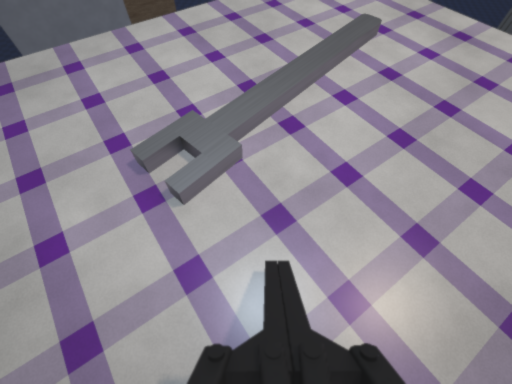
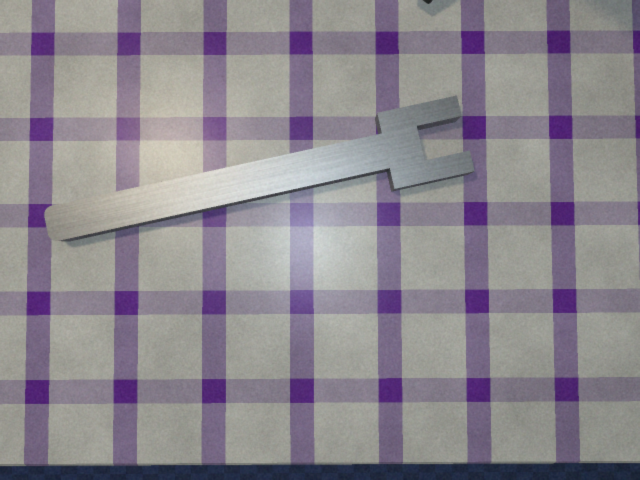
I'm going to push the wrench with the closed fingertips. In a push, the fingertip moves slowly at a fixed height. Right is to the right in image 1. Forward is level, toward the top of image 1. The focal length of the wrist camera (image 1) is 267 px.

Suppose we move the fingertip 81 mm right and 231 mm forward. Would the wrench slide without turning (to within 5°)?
No

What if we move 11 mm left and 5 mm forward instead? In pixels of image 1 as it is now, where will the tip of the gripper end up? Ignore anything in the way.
[253, 258]

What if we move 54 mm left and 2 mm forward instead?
[158, 264]
